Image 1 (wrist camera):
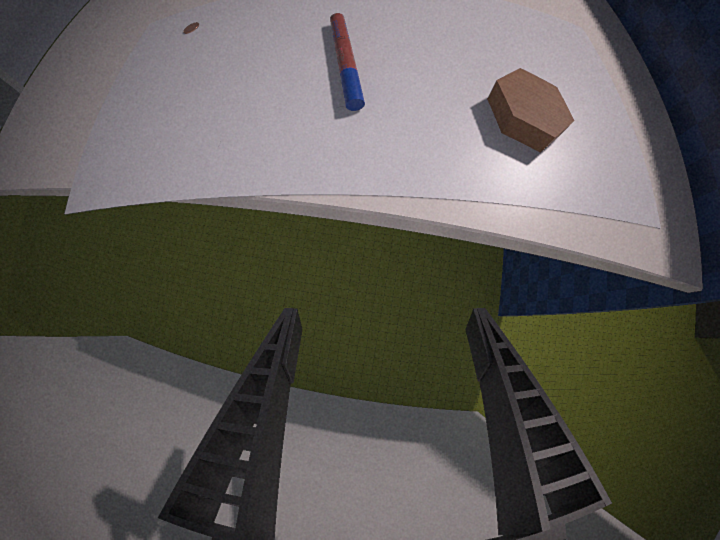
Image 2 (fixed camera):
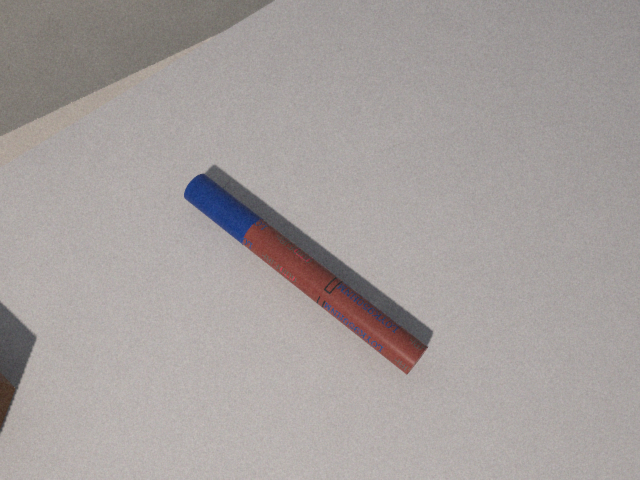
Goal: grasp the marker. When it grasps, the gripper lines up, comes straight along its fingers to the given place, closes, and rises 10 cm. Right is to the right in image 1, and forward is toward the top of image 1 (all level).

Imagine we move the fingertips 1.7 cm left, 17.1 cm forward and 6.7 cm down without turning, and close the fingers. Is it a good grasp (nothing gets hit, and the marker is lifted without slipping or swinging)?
No

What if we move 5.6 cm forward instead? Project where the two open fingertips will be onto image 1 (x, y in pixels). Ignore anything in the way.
(304, 196) and (461, 198)

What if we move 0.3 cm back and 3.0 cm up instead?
(280, 329) and (497, 328)

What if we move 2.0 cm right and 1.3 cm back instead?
(346, 351) and (508, 346)
